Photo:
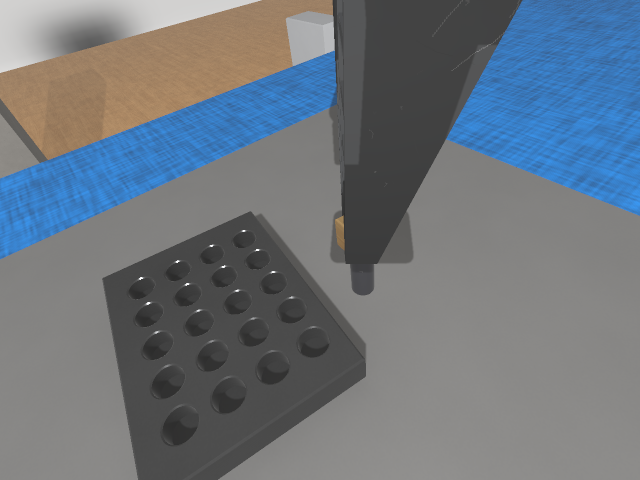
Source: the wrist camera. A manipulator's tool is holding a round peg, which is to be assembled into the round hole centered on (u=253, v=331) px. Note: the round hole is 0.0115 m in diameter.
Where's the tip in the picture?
[362, 286]
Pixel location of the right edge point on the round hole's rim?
[268, 327]
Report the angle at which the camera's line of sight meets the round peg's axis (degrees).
39 degrees
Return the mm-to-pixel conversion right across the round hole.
2.7
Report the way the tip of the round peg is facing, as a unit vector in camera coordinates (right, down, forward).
[0.11, 0.72, 0.68]
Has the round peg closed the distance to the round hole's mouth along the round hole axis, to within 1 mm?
No
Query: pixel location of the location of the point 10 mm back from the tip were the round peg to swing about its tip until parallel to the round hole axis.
[362, 270]
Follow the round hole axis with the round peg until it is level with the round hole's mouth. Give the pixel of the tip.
[363, 292]
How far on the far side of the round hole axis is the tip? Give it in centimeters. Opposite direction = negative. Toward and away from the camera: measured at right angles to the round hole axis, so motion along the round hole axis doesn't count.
+0.55
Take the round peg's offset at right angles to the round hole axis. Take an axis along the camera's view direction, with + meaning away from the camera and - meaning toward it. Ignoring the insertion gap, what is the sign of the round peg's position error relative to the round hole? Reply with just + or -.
+
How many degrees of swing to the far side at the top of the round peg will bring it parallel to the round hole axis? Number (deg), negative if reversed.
-2
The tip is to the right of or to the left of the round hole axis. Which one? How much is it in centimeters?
Right, 4.44 cm
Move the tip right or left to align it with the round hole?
Left
